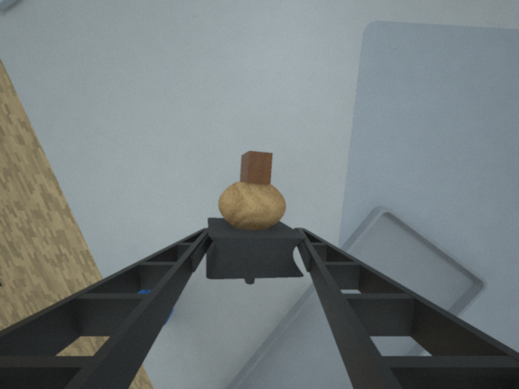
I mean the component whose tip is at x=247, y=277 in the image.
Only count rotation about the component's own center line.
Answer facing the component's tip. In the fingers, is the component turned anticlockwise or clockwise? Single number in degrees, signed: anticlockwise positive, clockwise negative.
-13
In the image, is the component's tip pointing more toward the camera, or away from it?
Away
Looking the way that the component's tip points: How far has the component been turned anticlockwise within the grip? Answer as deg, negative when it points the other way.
13
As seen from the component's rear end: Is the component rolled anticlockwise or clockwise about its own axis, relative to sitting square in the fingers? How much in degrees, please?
Anticlockwise, 13 degrees
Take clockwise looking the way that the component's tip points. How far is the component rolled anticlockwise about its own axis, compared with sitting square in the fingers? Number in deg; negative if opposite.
13
